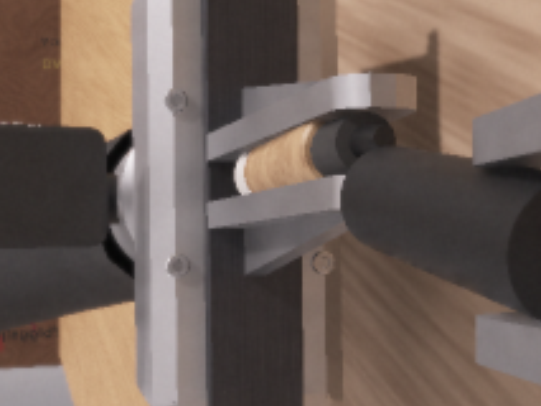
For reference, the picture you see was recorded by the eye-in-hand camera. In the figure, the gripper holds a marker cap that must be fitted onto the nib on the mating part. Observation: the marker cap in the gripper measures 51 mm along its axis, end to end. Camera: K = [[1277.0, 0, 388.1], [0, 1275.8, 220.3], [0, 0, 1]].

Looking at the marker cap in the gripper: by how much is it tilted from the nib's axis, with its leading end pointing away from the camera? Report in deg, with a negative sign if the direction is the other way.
-1

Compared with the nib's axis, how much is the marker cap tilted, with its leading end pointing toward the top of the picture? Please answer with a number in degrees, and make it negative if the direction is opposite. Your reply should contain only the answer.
8

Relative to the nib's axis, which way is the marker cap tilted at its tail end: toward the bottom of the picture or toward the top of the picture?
Down

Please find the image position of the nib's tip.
(384, 136)

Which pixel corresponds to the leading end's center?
(390, 198)

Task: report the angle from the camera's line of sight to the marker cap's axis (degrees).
19

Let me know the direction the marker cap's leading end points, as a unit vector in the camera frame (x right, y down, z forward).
[-0.31, -0.11, 0.95]

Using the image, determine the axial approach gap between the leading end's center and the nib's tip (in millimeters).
1.0

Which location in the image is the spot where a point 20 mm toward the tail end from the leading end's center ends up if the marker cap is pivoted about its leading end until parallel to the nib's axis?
(439, 191)

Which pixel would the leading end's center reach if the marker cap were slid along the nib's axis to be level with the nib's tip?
(388, 198)

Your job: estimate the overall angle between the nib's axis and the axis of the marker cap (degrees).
8
